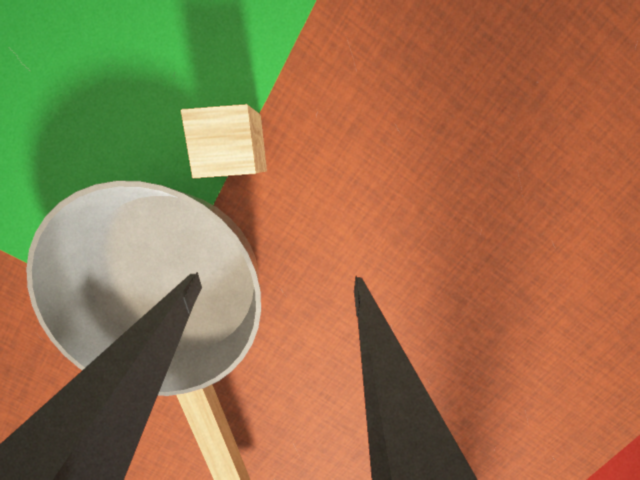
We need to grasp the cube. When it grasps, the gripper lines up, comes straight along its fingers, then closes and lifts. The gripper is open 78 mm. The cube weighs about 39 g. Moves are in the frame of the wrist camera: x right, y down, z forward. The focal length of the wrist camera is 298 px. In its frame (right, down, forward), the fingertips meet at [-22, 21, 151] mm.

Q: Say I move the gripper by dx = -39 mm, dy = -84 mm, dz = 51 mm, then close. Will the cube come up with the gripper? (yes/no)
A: yes

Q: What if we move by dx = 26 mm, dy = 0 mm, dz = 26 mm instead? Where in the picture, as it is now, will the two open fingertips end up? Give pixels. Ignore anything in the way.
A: [262, 274] and [393, 277]

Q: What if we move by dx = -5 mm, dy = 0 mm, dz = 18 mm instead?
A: [204, 275] and [342, 278]
